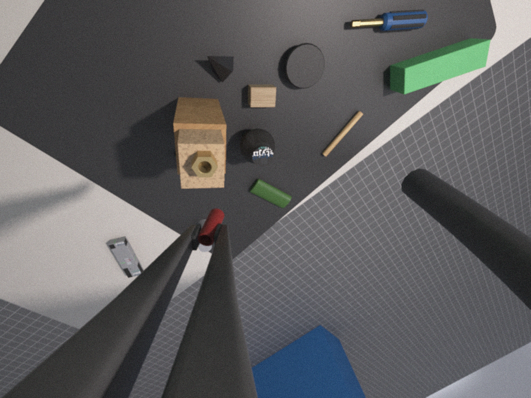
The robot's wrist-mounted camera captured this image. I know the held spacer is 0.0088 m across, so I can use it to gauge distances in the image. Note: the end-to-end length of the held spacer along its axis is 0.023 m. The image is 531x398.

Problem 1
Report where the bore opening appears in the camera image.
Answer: [204, 167]

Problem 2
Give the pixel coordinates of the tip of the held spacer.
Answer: [216, 214]

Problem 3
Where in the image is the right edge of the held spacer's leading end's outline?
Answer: [224, 215]

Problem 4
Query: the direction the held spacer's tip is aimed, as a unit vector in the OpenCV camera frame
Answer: [0.12, -0.54, 0.83]

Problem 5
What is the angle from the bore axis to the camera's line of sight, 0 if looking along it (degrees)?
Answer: 25

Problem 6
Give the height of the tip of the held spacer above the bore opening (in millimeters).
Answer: 81.6

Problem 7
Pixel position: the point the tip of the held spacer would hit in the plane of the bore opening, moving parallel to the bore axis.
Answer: [210, 158]

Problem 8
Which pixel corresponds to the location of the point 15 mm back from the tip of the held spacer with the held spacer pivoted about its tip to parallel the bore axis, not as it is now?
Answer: [218, 230]

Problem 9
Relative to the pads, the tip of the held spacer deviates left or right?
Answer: right

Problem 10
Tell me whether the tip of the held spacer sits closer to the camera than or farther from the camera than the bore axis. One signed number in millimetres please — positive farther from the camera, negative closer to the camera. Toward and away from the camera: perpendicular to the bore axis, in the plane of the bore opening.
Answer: -7.8

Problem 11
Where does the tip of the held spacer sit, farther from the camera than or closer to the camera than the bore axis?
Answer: closer

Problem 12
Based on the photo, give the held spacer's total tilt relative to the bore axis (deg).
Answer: 19
